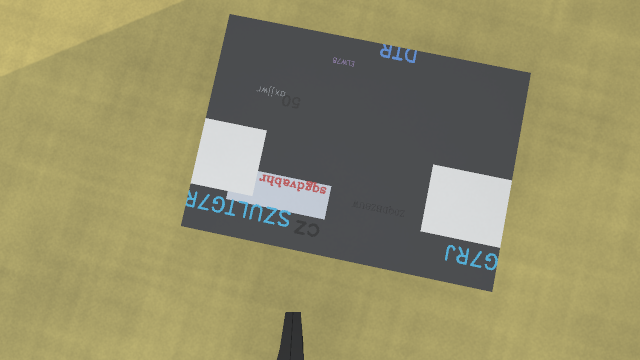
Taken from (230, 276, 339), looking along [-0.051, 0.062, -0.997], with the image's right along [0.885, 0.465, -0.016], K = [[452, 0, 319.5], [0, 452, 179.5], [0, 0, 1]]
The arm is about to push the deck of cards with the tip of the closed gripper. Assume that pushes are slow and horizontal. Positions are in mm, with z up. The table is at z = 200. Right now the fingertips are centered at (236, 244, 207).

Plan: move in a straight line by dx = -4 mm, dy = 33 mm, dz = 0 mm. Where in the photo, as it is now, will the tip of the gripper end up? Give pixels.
(335, 213)

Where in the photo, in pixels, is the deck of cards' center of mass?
(355, 153)

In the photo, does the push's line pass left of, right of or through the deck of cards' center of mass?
Through it

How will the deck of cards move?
It slides along with almost no turn.
